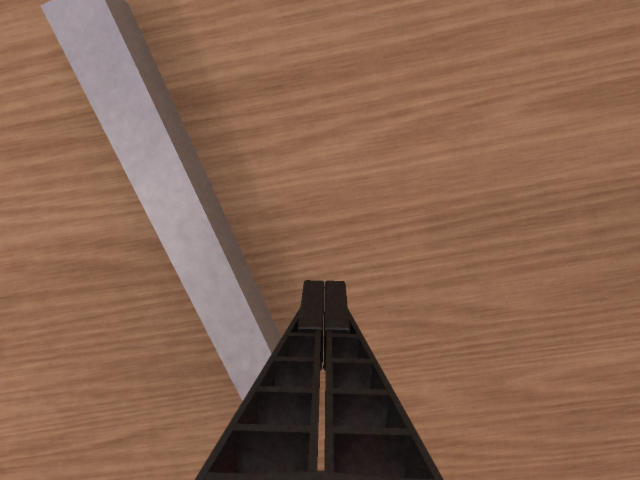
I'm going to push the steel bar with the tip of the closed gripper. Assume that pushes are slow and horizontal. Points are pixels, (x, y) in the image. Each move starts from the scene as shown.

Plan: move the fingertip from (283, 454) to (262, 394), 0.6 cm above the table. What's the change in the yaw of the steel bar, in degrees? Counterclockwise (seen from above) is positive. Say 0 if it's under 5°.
0

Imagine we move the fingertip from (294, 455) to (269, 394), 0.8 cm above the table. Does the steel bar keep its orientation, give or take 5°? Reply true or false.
true

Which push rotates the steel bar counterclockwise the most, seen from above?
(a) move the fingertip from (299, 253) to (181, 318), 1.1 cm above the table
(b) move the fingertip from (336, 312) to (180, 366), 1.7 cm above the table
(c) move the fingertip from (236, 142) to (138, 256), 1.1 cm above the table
(c)
